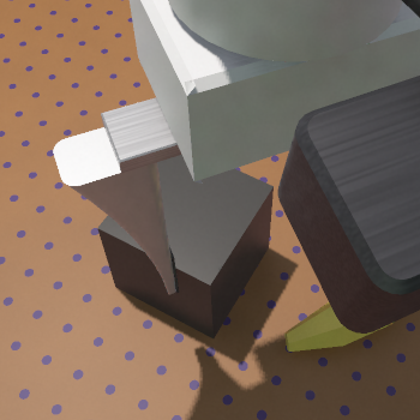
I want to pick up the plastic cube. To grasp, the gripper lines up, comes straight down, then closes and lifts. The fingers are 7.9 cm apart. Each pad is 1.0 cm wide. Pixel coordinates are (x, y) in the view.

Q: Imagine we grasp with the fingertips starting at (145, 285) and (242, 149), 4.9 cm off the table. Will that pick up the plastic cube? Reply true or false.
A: true
